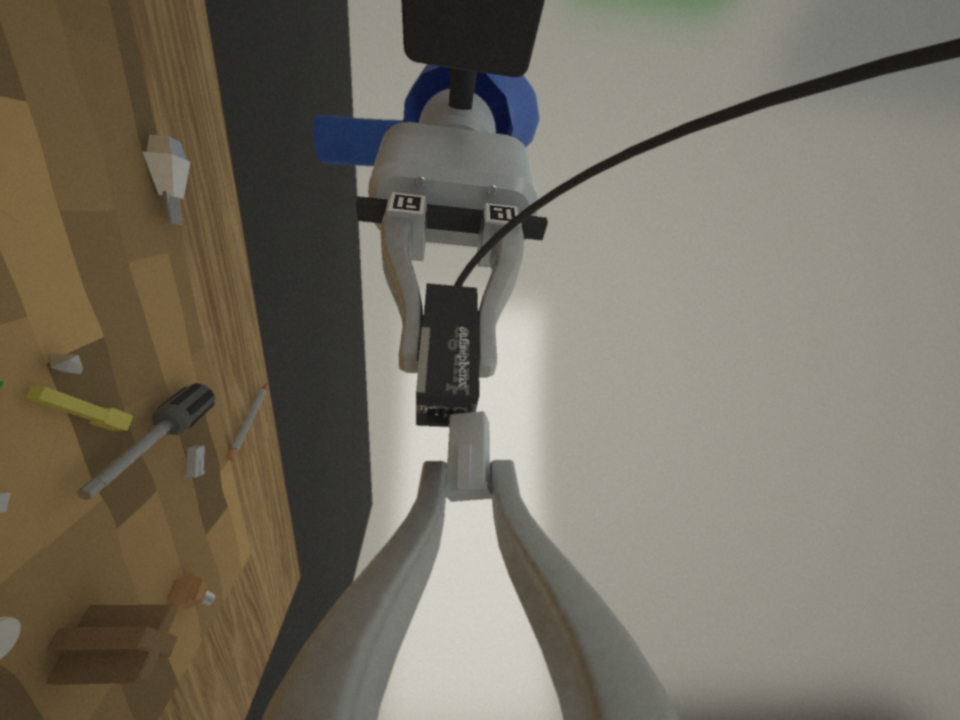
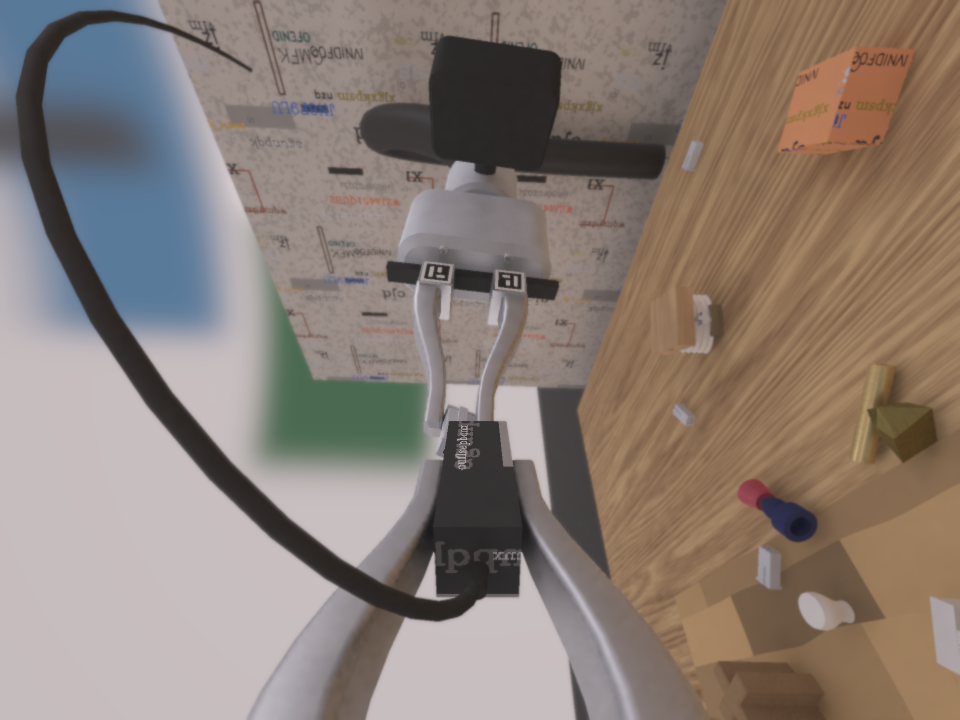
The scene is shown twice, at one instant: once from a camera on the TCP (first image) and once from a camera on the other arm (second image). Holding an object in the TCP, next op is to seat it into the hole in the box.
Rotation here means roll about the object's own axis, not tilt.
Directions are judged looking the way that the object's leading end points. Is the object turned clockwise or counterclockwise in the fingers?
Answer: Counterclockwise

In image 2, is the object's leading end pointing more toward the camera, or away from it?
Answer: Toward

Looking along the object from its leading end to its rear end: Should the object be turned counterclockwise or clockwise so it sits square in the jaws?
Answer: Counterclockwise
